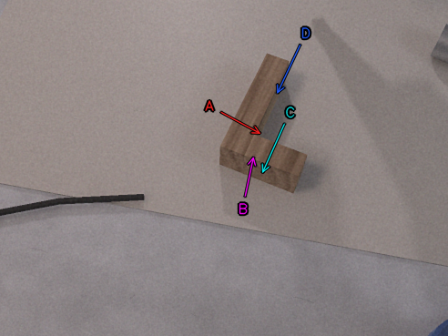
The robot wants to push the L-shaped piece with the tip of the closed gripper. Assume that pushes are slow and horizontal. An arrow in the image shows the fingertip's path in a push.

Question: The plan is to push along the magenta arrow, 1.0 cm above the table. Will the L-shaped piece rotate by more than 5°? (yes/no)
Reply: no
